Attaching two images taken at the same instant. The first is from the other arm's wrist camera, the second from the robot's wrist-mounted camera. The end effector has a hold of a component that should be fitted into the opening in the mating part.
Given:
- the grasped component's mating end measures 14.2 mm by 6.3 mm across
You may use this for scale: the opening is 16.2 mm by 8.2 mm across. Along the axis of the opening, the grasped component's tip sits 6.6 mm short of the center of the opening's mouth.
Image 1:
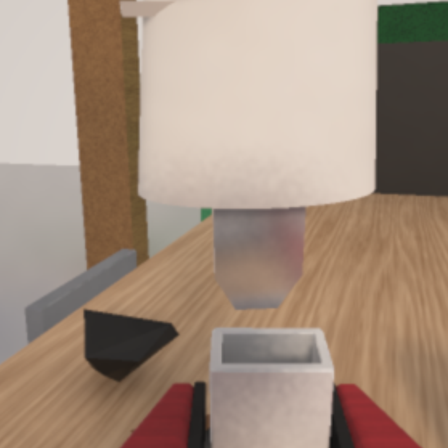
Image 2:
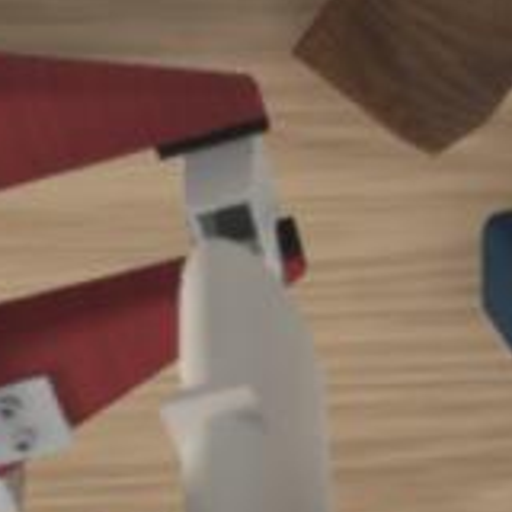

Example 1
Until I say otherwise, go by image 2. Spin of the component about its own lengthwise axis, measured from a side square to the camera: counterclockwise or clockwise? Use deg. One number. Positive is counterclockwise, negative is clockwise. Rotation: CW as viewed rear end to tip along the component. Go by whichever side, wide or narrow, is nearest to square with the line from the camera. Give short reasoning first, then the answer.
Across its tip, its midline runs from (241, 262) to (261, 257)
Square to the camera, that would run from (241, 260) to (262, 259)
So it's rolled about 16° counterclockwise
Answer: +16

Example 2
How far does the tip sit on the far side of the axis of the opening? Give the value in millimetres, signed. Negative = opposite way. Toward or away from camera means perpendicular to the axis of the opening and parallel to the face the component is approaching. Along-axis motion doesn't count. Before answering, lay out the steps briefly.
Image 2: tip at (251, 259), opening at (235, 251)
Image 1: tip at (255, 303), opening at (269, 346)
Let g be the gap along the axis, d the offset away from image 2's camera, and s the offset to the right in image 2
s ≈ 2.4 mm
In image 2 it looks 1.4 mm out along the axis: 0.56 g + 0.83 d - 0.01 s = 1.4
In image 1 it looks 6.9 mm out along the axis: 0.82 g - 0.04 d + 0.58 s = 6.9
Solving: g = 6.6 mm, d = -2.7 mm
Answer: -2.7

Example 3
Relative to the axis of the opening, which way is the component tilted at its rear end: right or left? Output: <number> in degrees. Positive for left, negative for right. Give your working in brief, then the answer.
Tip at (251, 259)
30 mm back along its center line: (256, 401)
If it were straight, that would be at (268, 398)
The difference has a component of 11.5 px left
At about 8.17 px/mm, that's 11.5 / 8.17 = 1.4 mm
Its rear end leans asin(1.4 / 30) = 3° that way, so its tip points right
Answer: +3
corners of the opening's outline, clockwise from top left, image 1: (222, 332), (313, 332), (321, 362), (221, 362)
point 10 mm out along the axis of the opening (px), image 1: (270, 294)
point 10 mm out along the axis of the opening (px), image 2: (238, 289)
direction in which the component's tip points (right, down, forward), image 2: [0.04, -0.45, 0.89]
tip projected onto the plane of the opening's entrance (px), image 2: (248, 235)
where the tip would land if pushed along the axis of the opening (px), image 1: (255, 337)
